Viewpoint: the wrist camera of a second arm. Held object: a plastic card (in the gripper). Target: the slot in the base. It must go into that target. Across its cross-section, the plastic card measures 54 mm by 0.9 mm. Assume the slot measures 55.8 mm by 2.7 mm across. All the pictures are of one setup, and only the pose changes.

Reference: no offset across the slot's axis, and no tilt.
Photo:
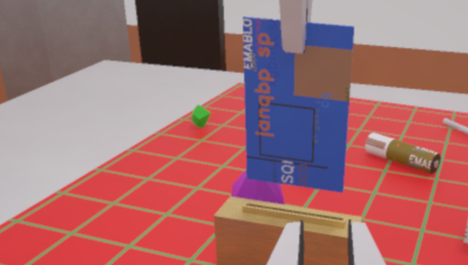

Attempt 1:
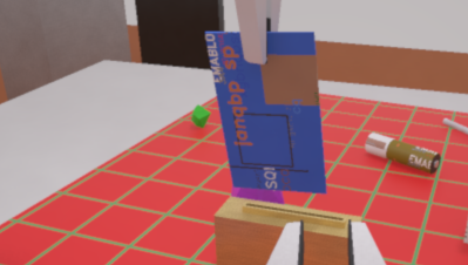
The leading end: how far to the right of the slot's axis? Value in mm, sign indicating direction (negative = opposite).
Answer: -8
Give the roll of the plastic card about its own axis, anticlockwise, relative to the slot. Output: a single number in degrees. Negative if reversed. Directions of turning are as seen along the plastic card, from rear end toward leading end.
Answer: -1
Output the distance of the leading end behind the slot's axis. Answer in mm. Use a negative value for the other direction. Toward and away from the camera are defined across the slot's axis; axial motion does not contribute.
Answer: 2
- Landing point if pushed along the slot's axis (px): [278, 209]

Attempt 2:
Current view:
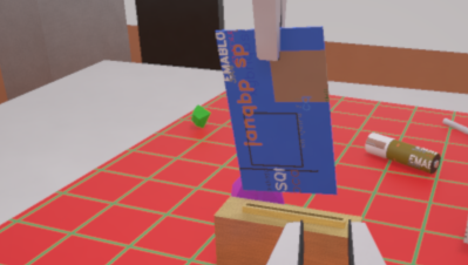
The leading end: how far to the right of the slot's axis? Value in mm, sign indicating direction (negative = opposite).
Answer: -3
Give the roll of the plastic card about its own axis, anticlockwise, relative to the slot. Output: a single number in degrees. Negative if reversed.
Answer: -3
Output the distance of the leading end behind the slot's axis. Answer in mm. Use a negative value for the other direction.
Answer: -2
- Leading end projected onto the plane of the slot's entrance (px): [288, 213]

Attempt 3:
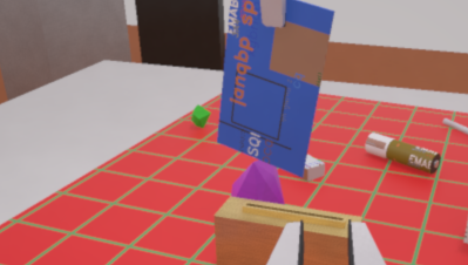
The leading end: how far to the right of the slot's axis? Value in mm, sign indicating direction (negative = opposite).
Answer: -19
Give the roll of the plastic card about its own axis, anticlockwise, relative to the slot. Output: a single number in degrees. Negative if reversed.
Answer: -12
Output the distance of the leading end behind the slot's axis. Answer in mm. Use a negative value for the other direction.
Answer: 7
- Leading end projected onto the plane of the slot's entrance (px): [259, 205]

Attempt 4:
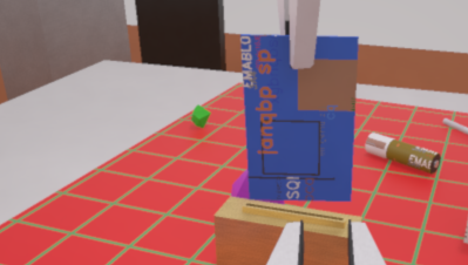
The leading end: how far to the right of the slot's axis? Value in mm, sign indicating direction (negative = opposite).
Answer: 3
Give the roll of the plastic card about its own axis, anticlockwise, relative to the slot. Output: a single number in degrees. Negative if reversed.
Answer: 13
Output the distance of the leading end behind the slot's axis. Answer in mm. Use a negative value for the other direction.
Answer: -8
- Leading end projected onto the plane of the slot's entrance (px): [299, 219]

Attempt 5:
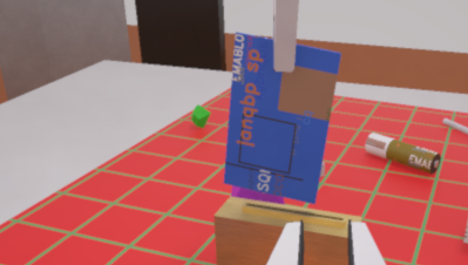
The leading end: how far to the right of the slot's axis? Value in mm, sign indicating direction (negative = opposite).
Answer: -14
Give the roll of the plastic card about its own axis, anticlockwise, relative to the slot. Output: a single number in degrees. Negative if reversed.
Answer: 3
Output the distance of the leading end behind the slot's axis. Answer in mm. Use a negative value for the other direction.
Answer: 12
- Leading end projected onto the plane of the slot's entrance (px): [269, 200]

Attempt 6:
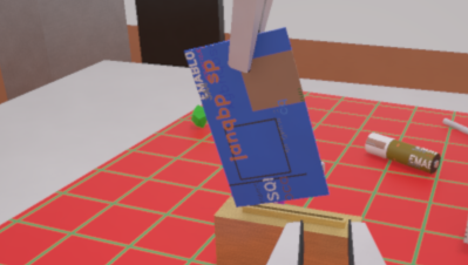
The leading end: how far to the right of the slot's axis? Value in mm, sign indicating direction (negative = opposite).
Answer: -7
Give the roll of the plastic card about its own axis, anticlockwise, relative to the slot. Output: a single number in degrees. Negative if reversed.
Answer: 0
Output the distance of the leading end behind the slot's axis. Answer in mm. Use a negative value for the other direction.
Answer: -7
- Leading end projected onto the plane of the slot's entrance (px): [281, 217]
